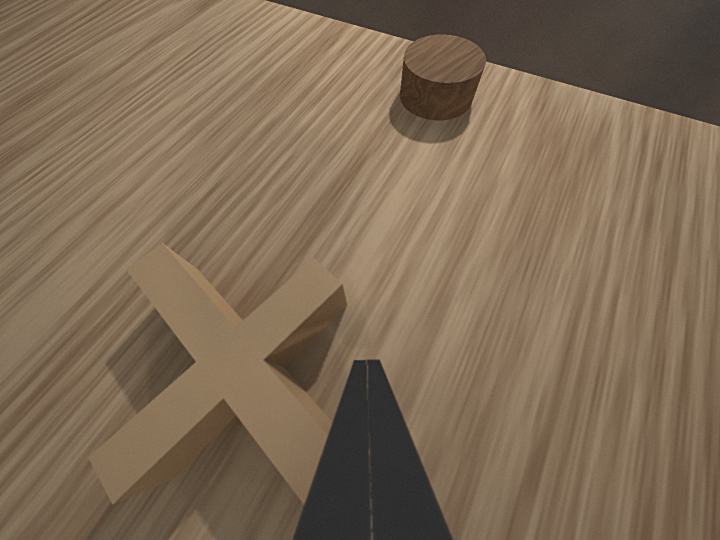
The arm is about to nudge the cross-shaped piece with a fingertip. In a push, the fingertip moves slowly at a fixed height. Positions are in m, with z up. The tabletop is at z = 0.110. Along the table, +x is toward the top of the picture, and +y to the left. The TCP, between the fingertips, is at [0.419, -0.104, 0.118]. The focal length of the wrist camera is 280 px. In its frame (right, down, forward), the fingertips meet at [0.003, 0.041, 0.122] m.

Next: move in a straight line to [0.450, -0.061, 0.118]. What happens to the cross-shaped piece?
It slides, and turns counterclockwise by about 25° (seen from above).

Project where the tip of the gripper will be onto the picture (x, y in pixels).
[278, 297]

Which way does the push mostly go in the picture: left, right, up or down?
left

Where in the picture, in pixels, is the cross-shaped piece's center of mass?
[245, 365]
